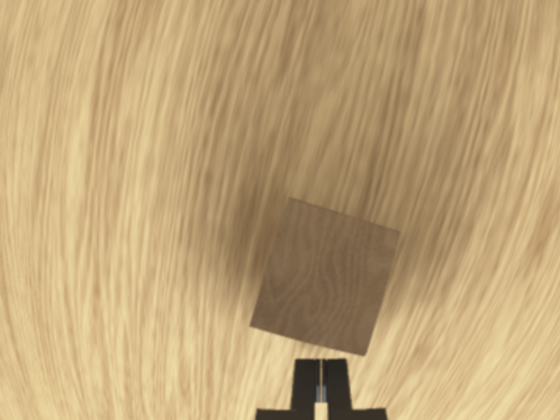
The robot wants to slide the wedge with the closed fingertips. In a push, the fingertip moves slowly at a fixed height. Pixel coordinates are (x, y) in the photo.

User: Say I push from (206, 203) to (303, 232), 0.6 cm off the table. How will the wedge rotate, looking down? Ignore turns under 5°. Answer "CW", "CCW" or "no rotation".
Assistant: CW

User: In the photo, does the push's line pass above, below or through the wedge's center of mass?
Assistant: Above it

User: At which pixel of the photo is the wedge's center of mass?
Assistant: (322, 287)

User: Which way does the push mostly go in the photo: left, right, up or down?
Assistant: right
